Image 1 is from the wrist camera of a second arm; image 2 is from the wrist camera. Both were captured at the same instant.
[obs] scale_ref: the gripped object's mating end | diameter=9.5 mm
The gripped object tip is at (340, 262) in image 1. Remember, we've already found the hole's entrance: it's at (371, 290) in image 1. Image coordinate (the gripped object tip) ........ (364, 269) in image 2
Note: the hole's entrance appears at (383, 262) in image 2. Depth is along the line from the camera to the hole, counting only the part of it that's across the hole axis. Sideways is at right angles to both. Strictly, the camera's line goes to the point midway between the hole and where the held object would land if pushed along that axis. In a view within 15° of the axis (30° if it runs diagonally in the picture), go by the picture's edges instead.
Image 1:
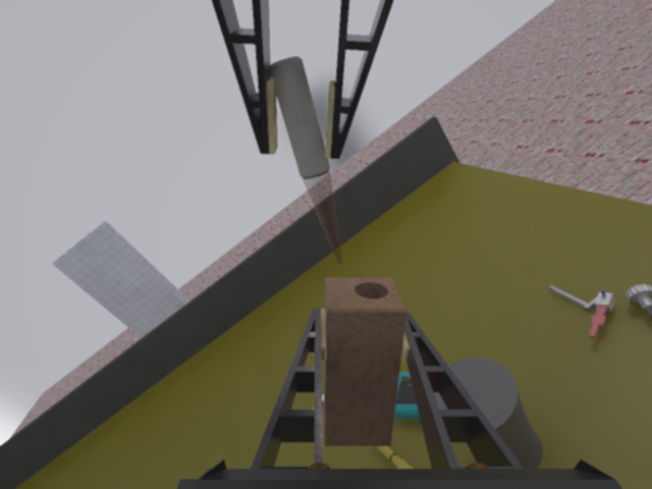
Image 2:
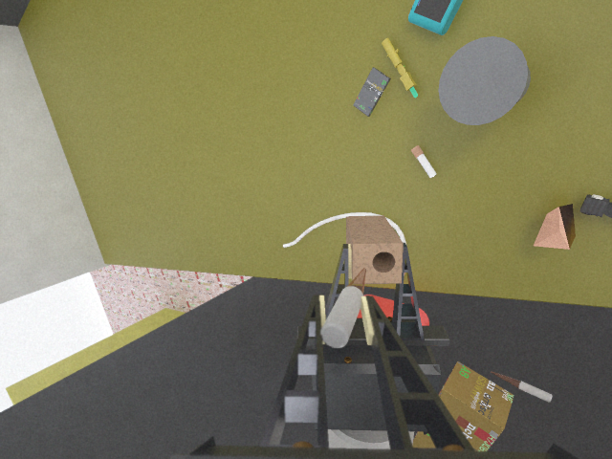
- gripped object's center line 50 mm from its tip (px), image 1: (302, 126)
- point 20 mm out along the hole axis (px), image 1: (374, 242)
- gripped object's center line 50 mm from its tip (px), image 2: (345, 312)
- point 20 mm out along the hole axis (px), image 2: (390, 276)
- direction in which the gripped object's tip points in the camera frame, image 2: [0.34, -0.28, 0.90]
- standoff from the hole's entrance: 11.5 mm
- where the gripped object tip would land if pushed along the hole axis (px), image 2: (362, 261)
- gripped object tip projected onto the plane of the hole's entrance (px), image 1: (339, 289)

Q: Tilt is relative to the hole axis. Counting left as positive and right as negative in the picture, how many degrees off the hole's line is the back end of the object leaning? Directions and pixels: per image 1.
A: 15.5°

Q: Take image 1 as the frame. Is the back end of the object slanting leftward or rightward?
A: It slants leftward.

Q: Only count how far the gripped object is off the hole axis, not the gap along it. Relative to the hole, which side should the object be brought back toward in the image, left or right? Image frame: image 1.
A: Right

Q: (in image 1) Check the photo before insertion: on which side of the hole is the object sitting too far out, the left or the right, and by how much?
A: The left, 12.2 mm

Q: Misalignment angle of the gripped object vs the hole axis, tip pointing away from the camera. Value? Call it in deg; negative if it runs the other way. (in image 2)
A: 6.3
